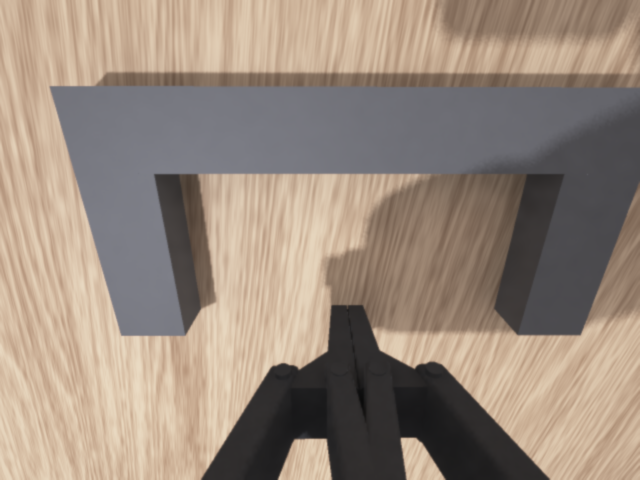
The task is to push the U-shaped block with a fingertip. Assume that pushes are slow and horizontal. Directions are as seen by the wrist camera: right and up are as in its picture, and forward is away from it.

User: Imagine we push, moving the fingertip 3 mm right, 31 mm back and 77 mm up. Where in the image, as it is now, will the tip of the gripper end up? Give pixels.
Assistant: [366, 84]

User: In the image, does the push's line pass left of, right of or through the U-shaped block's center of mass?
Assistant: Through it

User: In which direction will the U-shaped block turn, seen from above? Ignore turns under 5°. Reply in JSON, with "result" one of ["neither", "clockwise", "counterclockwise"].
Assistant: {"result": "neither"}
